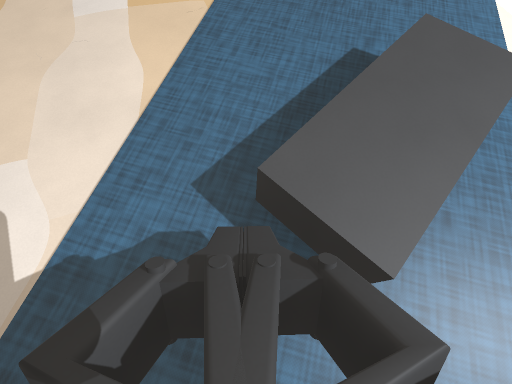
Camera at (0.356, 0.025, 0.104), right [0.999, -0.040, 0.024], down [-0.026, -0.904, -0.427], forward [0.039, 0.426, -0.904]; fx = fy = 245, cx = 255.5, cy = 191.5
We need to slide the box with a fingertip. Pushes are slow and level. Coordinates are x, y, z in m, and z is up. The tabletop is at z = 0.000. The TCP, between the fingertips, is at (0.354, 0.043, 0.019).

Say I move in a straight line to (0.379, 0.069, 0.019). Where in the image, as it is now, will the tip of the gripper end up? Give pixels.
(304, 181)

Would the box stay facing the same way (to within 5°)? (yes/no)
yes
